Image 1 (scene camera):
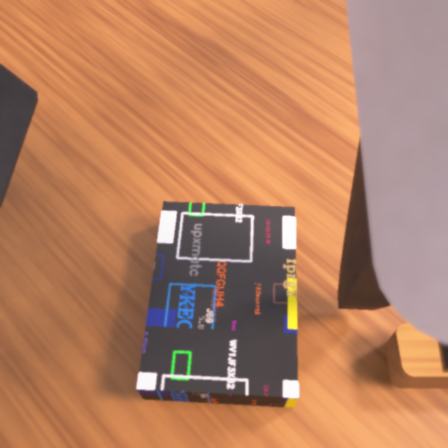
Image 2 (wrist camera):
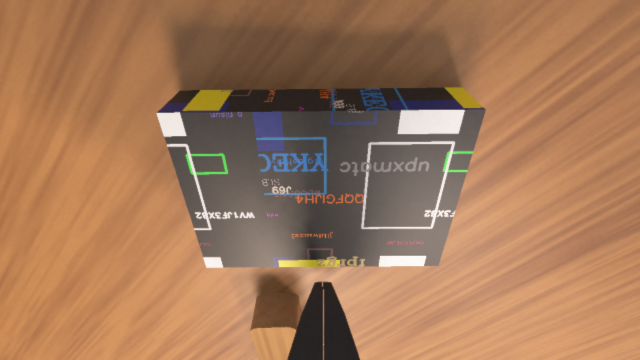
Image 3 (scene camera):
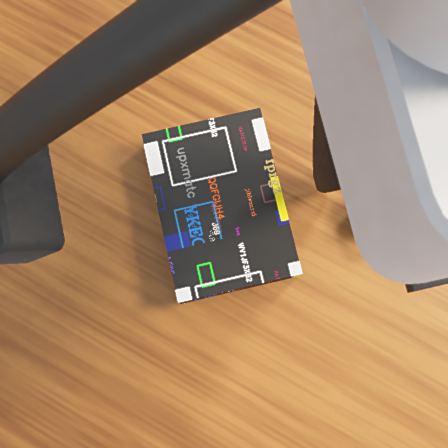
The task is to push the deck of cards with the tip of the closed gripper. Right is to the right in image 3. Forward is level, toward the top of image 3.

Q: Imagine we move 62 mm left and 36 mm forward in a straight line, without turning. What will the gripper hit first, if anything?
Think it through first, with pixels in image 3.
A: Path of the gripper's tip: (328, 180) to (203, 110)
Height above the table: 8 mm to 8 mm
After 24 mm, a finger hits the deck of cards at (272, 155).
Answer: The deck of cards
